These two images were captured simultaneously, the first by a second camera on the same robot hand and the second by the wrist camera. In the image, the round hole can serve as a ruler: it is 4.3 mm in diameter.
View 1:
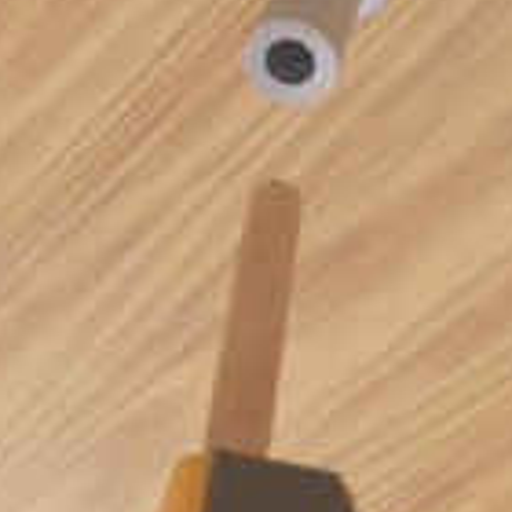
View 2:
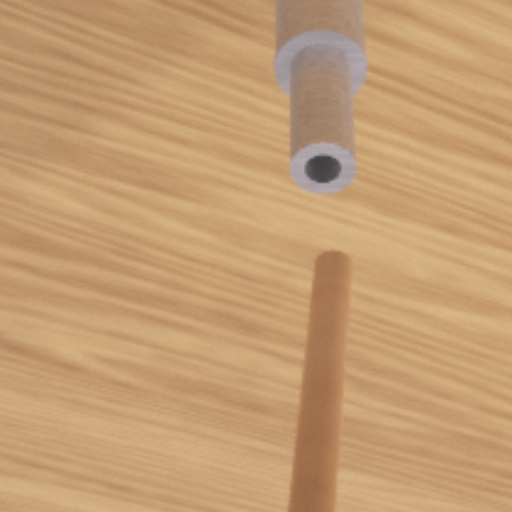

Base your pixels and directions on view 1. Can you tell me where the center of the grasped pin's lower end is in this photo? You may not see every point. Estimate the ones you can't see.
(275, 201)
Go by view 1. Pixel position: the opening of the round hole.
(289, 62)
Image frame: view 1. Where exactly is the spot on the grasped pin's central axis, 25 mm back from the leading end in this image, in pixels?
(243, 402)
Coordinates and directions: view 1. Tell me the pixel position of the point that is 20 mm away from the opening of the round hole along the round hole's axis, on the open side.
(237, 189)
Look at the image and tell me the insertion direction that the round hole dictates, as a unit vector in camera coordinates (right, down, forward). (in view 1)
[0.20, -0.50, 0.84]
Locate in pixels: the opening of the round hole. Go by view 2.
(322, 169)
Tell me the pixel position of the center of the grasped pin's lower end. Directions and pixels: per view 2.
(333, 263)
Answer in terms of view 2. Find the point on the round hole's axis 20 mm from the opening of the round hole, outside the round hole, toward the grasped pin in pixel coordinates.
(325, 293)
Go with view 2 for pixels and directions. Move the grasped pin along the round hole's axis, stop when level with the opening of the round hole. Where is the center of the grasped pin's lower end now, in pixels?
(330, 149)
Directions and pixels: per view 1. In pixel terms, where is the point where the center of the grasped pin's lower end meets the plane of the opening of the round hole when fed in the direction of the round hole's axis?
(320, 82)
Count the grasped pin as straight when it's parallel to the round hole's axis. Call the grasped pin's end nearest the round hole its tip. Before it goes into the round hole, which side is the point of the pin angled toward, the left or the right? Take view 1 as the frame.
It's angled toward the left.
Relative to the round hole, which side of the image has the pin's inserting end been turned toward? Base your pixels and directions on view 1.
Left
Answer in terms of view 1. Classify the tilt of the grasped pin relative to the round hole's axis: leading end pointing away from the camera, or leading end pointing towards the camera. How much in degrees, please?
away, 5 deg
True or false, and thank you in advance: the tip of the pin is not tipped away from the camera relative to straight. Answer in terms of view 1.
False
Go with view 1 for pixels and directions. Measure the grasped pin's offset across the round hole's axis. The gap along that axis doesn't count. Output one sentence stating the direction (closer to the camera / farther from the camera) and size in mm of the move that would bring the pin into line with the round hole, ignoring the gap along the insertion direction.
Move it 0.7 mm closer to the camera.
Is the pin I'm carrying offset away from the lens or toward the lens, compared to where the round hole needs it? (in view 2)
It's offset toward the lens.
